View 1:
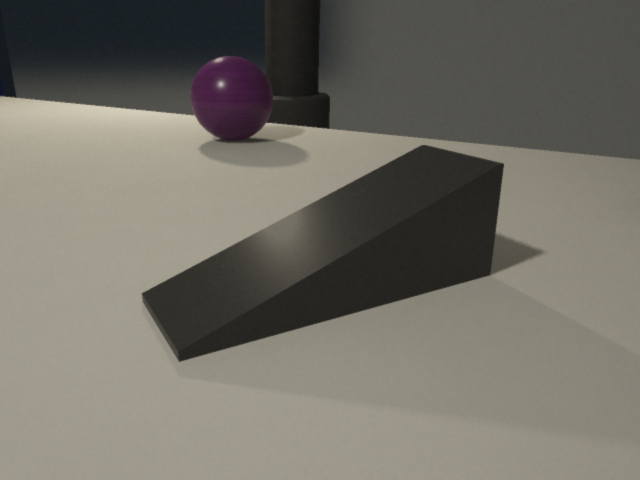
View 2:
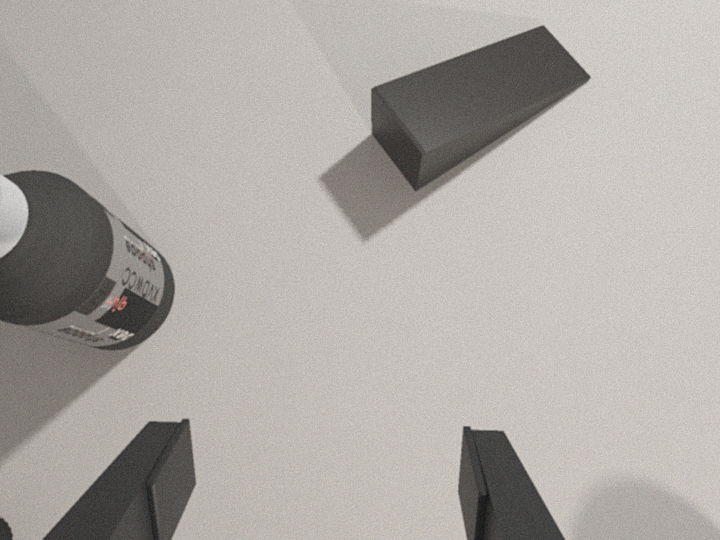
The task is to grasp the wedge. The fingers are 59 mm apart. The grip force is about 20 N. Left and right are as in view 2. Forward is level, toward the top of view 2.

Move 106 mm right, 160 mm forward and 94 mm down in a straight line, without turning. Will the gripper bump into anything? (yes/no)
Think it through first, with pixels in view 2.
Path of the gripper's tip: (325, 454) to (582, 75)
Height above the table: 131 mm to 37 mm
Nothing is in the way.
Answer: no
